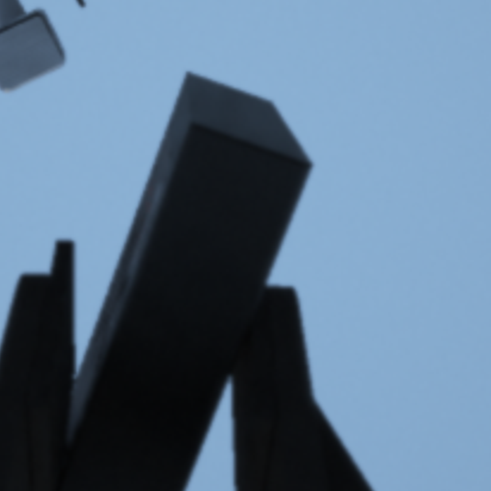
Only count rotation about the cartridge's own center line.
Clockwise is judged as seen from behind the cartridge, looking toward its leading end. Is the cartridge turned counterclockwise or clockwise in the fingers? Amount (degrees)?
Clockwise, 17°
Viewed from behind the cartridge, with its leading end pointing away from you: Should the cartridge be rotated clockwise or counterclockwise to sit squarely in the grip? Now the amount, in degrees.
Counterclockwise, 17°
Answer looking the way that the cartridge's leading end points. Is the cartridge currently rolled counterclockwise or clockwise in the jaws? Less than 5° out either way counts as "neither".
Clockwise
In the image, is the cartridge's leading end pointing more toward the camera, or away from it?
Away
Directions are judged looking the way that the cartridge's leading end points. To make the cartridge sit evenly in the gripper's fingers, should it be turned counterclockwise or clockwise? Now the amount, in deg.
Counterclockwise, 17°
